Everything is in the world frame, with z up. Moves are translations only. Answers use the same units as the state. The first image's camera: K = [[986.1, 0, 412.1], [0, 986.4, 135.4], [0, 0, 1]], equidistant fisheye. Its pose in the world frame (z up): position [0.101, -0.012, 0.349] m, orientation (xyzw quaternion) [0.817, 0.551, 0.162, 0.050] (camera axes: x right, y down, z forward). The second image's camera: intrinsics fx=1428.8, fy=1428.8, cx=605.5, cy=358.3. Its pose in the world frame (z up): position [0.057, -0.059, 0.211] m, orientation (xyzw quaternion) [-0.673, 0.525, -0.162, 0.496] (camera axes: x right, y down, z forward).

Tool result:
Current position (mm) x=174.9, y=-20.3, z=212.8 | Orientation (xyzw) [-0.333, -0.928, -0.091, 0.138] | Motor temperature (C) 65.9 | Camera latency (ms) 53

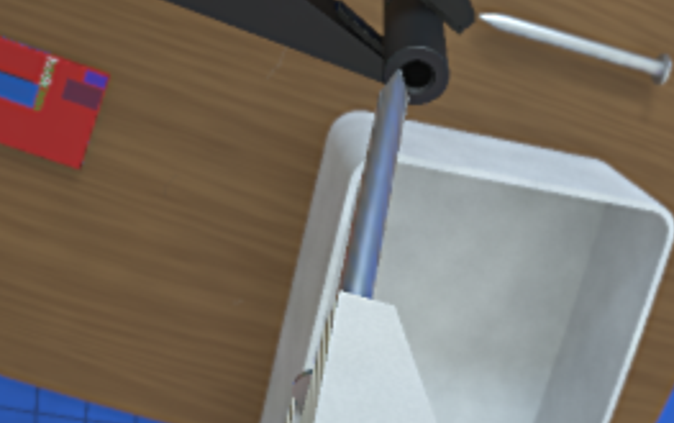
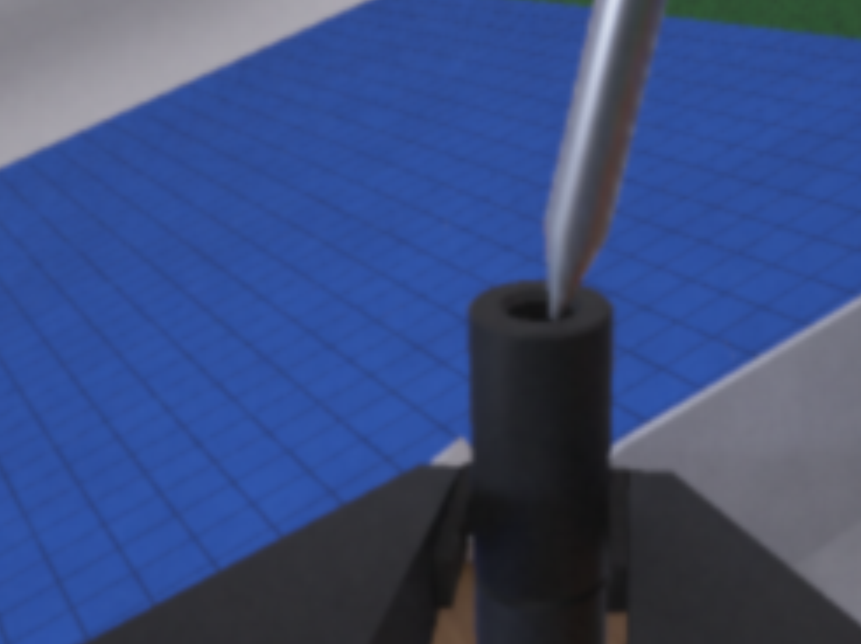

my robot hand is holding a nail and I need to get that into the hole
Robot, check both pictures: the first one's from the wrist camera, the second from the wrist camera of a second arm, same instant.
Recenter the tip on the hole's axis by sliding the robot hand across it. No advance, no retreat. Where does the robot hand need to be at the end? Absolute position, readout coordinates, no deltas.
x=177.6, y=-17.5, z=213.0

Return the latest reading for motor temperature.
65.9 C

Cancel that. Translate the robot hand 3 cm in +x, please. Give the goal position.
x=204.9, y=-20.3, z=212.8
